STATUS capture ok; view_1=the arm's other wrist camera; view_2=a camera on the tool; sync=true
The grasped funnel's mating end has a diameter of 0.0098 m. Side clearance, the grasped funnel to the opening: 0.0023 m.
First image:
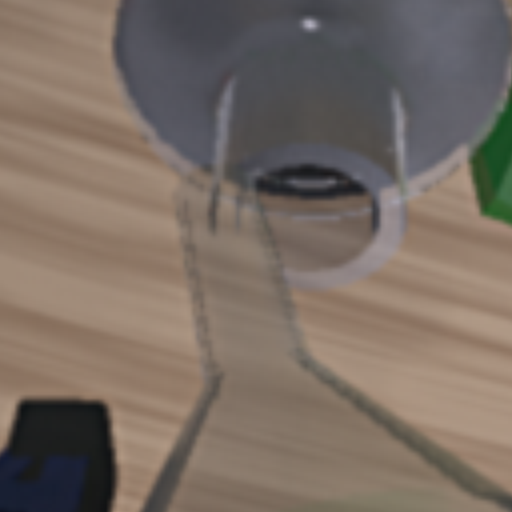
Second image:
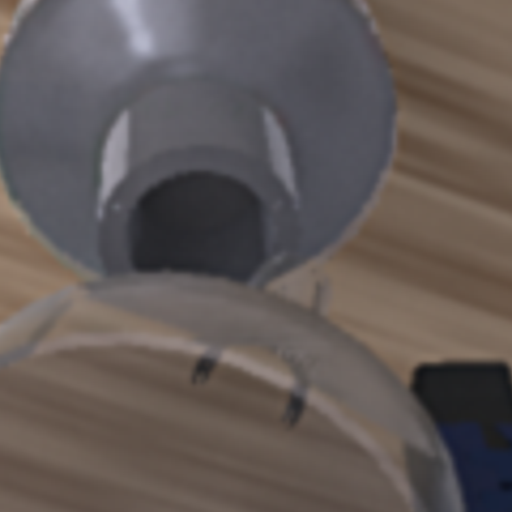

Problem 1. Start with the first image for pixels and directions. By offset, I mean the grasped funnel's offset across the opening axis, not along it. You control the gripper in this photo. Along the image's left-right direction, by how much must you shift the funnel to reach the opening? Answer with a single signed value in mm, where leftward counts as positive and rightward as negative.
-9.4 mm
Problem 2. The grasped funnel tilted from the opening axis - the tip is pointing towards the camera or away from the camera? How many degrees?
6 degrees towards
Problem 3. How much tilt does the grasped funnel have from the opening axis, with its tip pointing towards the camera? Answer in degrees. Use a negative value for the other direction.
6
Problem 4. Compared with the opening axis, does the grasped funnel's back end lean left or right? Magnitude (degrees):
15 degrees right
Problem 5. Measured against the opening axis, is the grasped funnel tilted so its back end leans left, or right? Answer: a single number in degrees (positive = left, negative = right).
-15
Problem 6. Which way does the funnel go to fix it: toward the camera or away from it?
Away from the camera, 4.3 mm.
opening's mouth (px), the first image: (307,220)
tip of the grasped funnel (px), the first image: (213,191)
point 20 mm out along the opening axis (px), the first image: (303,370)
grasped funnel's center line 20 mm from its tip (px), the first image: (254,357)
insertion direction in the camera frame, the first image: [0.01, -0.61, 0.80]
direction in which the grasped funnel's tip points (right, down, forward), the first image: [-0.24, -0.68, 0.69]
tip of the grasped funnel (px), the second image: (292,291)
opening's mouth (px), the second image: (199,238)
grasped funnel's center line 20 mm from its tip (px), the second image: (254,377)
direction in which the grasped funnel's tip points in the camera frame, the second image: [0.24, -0.21, 0.95]
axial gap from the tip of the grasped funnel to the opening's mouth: 1.6 mm
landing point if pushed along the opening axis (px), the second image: (291,283)
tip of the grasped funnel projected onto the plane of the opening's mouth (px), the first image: (214,181)
